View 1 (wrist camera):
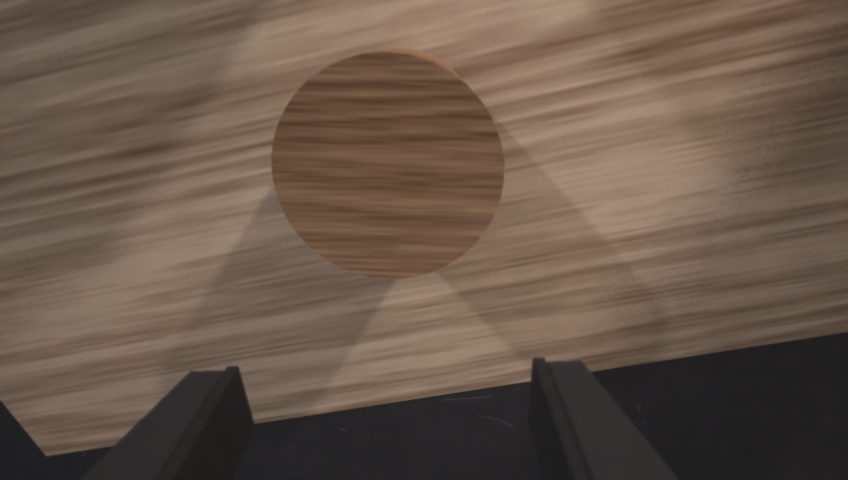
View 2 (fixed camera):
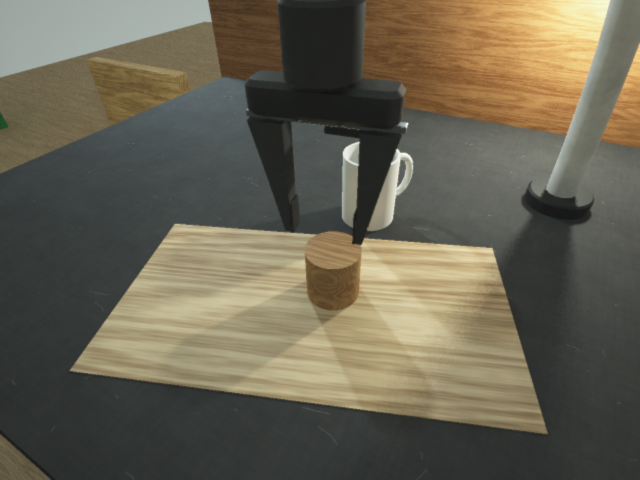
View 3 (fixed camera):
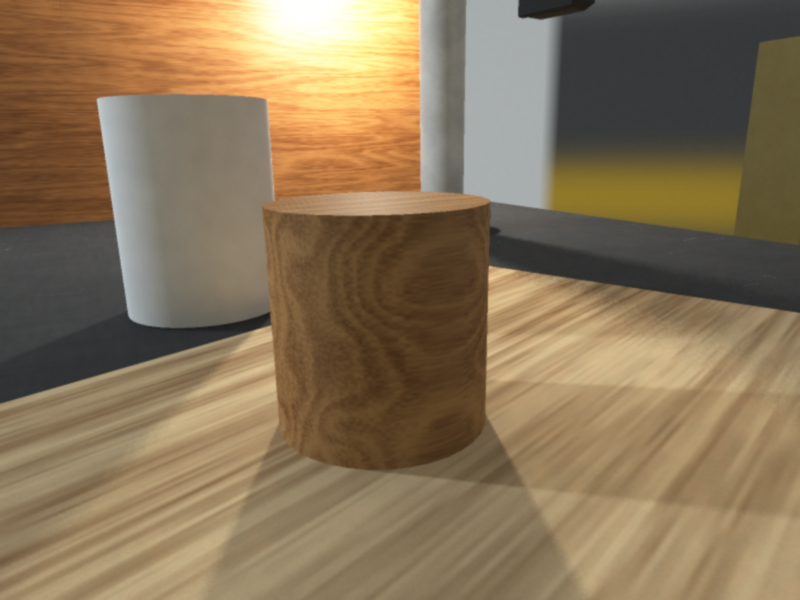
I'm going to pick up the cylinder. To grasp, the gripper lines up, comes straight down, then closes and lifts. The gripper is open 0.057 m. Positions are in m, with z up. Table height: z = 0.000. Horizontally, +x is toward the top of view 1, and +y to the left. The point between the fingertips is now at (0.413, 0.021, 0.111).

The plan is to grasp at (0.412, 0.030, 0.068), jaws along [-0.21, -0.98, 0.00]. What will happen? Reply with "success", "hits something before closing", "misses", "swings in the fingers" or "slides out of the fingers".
misses
